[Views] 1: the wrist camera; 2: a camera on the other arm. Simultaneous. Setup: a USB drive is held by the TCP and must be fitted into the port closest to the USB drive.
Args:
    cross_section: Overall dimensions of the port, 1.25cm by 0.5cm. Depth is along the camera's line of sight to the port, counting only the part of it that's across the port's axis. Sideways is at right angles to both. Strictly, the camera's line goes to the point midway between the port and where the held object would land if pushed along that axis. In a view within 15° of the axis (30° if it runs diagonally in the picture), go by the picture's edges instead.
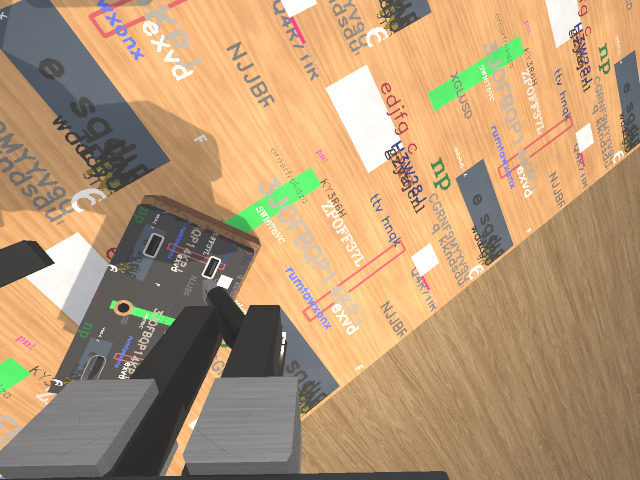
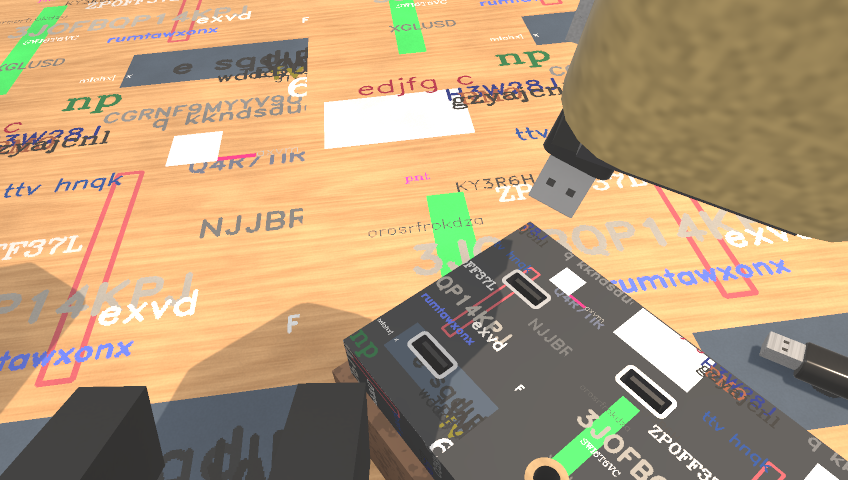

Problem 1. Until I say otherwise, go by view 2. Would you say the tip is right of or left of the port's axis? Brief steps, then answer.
Tip at (550, 204), port at (526, 288)
Gap along the axis ≈ 33.2 mm
Pushed straight in, it lands at (536, 287)
Its miss has a component of 10.4 px right
Scale that way ≈ 3.51 px/mm
Offset = 10.4 / 3.51 = 3.0 mm
Answer: Right
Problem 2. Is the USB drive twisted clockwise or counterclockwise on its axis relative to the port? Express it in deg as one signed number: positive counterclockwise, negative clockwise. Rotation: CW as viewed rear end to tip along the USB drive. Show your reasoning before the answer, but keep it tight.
Across its tip, its midline runs from (529, 193) to (572, 216)
Matched to the port, that would run from (533, 191) to (568, 218)
So it's rolled about 27° counterclockwise
Answer: 27
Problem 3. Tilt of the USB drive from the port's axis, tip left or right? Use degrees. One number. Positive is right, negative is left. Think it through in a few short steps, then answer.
Tip at (550, 204)
10 mm back along its center line: (570, 170)
If it were straight, that would be at (555, 173)
The difference has a component of 14.6 px right
At about 4.3 px/mm, that's 14.6 / 4.3 = 3.4 mm
Its rear end leans asin(3.4 / 10) = 20° that way, so its tip points left
Answer: -20
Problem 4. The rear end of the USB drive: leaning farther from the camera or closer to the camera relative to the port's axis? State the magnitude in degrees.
Farther, 23°
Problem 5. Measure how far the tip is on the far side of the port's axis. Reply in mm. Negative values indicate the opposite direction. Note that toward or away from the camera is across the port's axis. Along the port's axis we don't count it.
1.0
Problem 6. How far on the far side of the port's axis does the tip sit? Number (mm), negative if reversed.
1.0
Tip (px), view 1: (207, 289)
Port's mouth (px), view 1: (211, 267)
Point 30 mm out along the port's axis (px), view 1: (204, 282)
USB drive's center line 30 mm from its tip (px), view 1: (231, 323)
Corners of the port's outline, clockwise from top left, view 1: (211, 257), (219, 260), (211, 277), (203, 274)
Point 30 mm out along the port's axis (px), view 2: (536, 215)
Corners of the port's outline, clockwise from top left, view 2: (504, 280), (517, 271), (547, 297), (535, 306)
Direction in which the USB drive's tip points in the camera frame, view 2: [-0.38, 0.81, 0.45]
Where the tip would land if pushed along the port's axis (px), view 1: (214, 271)
